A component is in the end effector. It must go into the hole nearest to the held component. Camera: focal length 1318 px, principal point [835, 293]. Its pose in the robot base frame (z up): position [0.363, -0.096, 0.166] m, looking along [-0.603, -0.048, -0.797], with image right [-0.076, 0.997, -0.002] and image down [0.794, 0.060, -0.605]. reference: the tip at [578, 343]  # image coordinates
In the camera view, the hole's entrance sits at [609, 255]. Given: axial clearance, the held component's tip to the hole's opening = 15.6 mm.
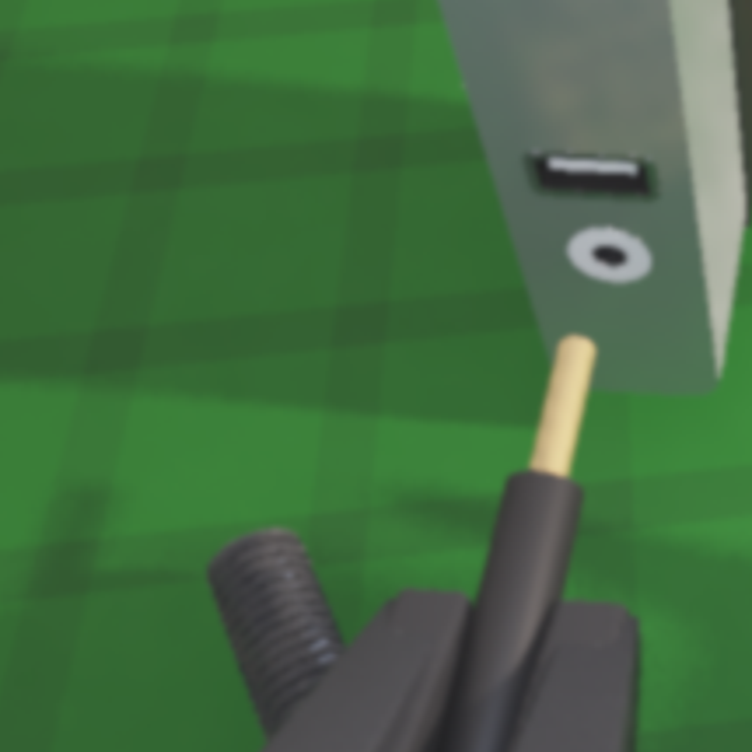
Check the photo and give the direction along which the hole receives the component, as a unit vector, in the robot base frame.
[-1.00, 0.00, 0.00]
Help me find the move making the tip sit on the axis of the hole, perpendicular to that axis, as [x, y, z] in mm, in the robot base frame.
[0.0, 0.1, -3.8]
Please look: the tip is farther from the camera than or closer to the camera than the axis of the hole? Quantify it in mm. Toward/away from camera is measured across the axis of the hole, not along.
4 mm closer
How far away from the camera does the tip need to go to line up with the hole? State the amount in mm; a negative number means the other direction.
+4
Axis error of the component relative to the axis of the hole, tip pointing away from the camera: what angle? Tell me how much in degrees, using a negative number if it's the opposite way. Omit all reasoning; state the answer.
-1.1
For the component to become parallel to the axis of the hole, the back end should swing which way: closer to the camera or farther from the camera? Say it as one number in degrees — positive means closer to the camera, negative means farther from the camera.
+1.1
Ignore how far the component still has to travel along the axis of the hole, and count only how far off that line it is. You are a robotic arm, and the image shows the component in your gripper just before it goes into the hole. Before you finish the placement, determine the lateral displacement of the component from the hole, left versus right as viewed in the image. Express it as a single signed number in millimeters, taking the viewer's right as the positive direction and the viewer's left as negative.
-1 mm
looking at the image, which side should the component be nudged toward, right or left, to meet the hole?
right
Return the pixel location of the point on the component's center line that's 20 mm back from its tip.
[540, 506]
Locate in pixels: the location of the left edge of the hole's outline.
[591, 251]
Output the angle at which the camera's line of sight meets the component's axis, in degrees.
58.0
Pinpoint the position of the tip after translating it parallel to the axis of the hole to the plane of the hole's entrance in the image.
[604, 235]
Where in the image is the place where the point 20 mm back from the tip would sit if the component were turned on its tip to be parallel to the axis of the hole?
[540, 504]
